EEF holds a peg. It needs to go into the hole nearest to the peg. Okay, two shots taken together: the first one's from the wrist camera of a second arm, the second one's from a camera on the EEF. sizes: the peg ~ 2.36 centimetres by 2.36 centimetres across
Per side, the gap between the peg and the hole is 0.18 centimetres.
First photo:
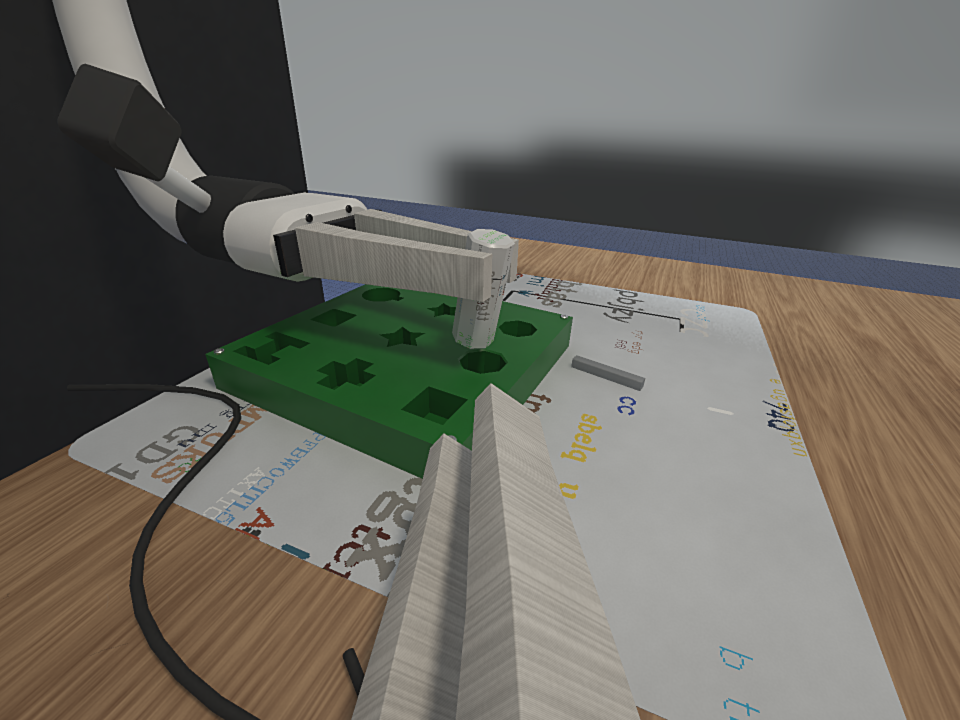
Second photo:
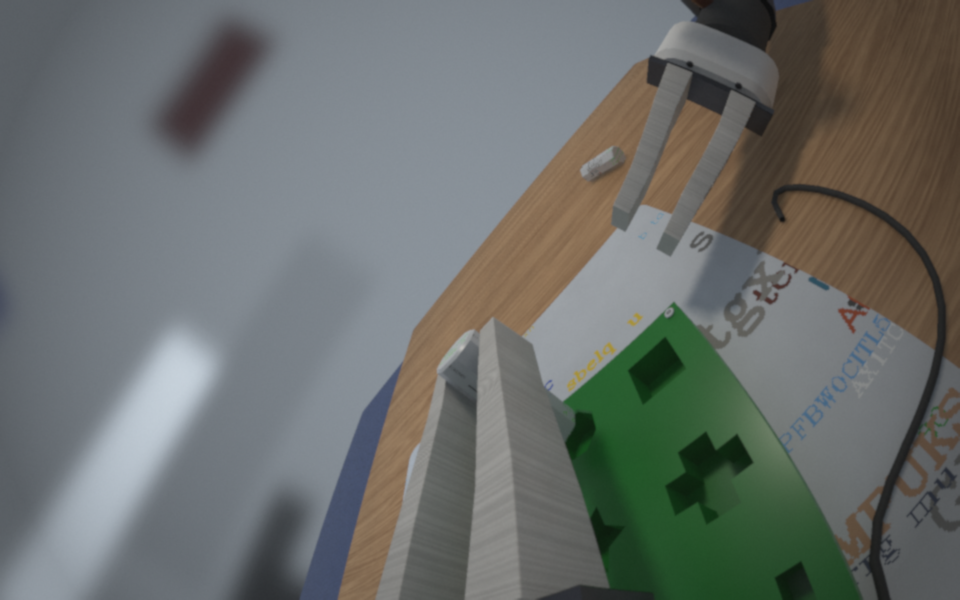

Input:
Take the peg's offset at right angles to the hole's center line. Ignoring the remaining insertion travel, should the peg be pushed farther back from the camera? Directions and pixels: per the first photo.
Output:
No.
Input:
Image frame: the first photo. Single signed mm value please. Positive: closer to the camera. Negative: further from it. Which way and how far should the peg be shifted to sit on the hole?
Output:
1.4
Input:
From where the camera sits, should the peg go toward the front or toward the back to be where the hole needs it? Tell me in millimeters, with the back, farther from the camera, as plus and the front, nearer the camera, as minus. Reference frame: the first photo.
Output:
-1.4 mm
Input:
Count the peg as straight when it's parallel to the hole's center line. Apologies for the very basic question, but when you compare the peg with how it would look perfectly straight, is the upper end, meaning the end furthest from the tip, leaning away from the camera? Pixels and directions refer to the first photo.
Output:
No
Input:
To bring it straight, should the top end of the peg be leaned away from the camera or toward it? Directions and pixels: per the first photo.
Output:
Lean it 6 degrees away from the camera.
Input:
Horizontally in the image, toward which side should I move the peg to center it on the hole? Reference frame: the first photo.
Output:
The right.
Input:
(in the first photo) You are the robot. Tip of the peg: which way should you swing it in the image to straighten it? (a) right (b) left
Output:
a
